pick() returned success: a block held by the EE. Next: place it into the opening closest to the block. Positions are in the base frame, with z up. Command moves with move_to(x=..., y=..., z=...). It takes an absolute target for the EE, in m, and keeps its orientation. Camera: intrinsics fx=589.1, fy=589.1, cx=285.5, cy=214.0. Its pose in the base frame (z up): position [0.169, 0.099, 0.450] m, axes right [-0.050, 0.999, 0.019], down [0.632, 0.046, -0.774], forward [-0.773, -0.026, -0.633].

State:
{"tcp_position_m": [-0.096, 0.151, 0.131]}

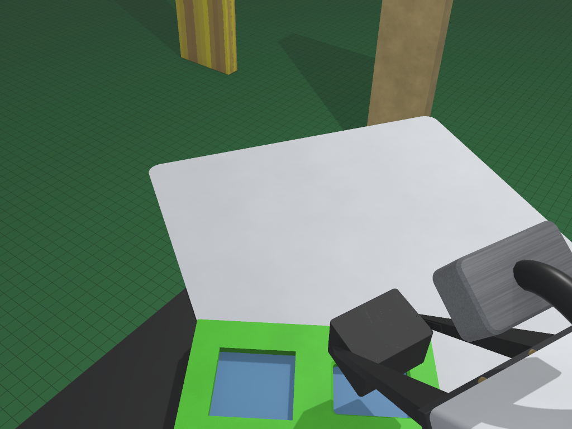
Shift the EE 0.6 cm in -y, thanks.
move_to(x=-0.096, y=0.145, z=0.131)
